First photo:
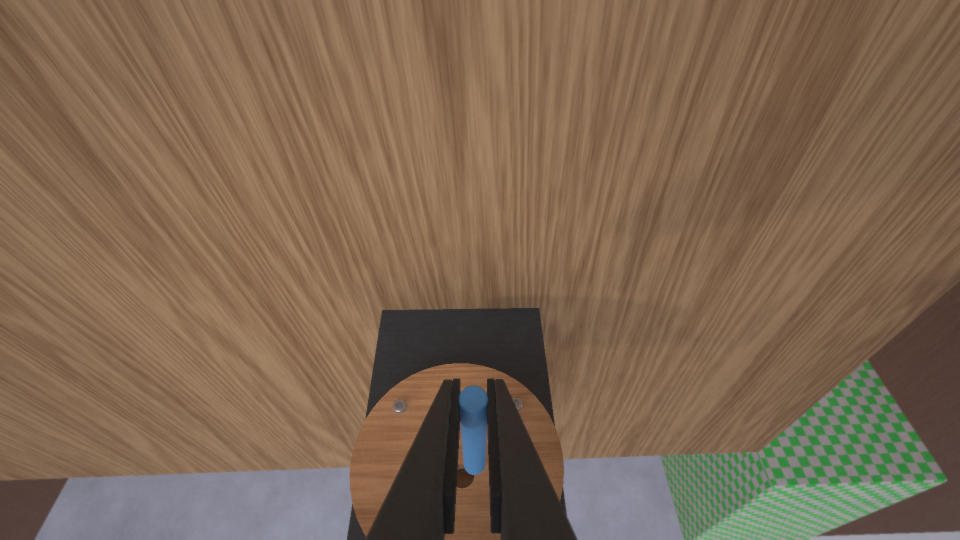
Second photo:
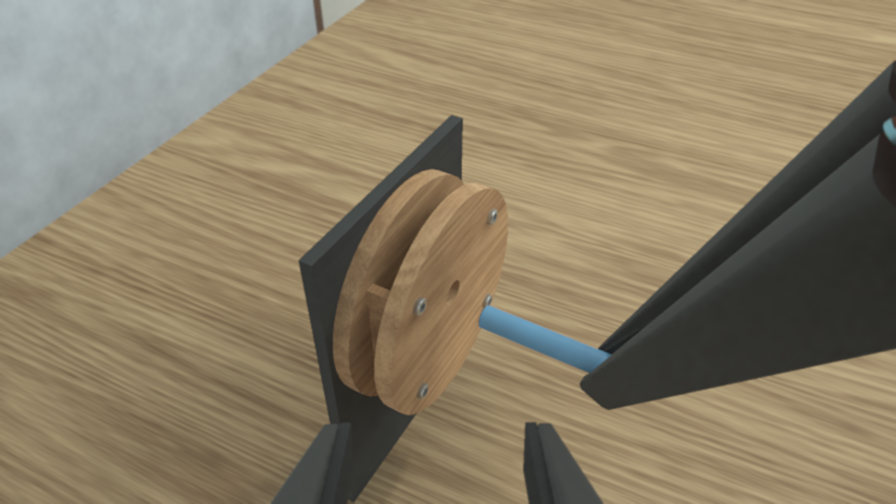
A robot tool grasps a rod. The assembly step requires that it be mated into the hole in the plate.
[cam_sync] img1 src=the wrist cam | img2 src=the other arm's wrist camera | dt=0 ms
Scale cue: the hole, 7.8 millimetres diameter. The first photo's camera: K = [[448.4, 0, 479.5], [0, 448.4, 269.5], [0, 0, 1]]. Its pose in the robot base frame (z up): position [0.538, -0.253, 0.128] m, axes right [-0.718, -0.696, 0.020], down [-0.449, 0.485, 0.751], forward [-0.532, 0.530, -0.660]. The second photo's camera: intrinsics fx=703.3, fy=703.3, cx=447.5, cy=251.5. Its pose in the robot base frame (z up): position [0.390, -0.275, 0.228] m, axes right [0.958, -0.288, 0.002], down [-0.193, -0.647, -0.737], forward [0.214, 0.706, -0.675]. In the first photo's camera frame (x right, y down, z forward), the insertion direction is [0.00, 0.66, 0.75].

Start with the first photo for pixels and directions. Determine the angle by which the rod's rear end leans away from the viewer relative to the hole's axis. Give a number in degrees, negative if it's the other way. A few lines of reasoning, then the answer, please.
If it were straight, the rod would be seen about 18° from end-on
It's seen about 18° from end-on
Its rear end leans 18 - 18 = 0°
So: 0
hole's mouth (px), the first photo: x=462, y=475
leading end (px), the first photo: x=474, y=463
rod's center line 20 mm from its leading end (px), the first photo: x=474, y=439
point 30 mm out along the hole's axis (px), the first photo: x=459, y=441
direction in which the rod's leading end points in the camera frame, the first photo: [0.00, 0.66, 0.75]
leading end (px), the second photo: x=483, y=316
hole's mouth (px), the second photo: x=453, y=292
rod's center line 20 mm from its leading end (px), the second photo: x=548, y=343
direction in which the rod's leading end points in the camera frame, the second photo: [-0.87, -0.33, 0.36]
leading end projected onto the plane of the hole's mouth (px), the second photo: x=446, y=300
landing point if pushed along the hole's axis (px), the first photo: x=474, y=476
